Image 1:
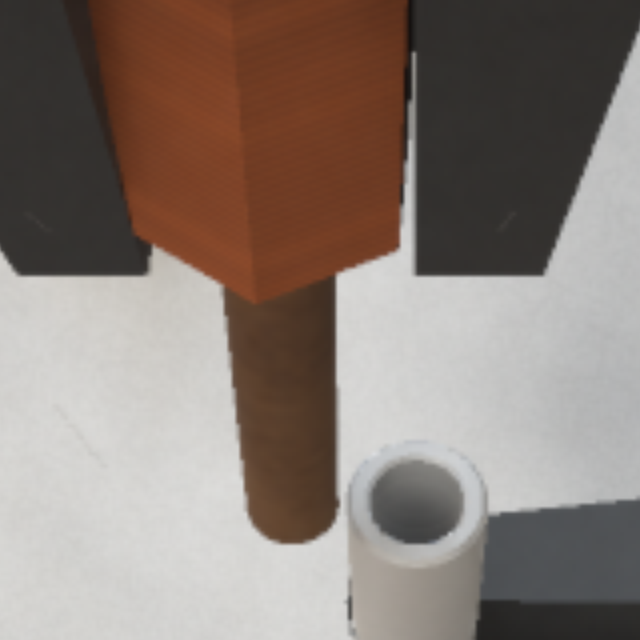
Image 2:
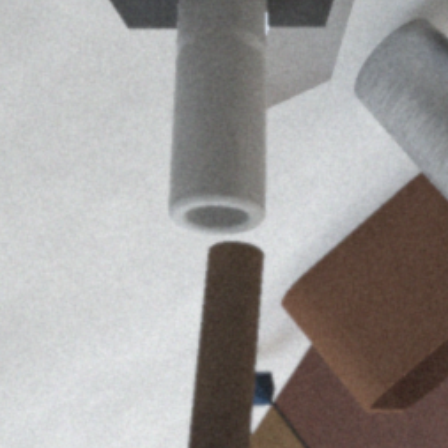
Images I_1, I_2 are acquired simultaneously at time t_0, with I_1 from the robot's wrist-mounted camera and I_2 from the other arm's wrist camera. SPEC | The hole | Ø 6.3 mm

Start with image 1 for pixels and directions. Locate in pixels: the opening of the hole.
(417, 499)
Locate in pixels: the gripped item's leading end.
(292, 507)
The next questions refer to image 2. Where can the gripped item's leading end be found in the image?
(236, 250)
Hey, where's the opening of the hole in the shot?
(217, 219)
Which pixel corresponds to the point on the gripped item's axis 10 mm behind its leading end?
(228, 340)
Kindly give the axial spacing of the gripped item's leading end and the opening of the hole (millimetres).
0.3
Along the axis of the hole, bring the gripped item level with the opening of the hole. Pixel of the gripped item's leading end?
(236, 247)
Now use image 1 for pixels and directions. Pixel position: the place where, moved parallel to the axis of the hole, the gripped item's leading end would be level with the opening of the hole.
(293, 509)
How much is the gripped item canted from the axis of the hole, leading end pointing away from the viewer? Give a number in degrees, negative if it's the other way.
-4
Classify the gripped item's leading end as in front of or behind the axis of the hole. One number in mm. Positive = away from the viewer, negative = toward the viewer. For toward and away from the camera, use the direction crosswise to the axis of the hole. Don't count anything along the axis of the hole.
-0.3
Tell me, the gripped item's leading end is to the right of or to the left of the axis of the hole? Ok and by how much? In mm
8.3 mm left
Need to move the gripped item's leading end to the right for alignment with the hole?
Yes
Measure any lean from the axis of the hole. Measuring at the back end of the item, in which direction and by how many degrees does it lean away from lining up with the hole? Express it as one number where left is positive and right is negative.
-2°
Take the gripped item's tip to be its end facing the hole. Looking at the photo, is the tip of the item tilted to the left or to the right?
To the left.
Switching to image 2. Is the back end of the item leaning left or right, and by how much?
Left, 4°
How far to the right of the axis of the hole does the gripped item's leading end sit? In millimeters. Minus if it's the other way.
2.1
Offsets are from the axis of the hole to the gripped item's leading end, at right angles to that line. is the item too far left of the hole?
no
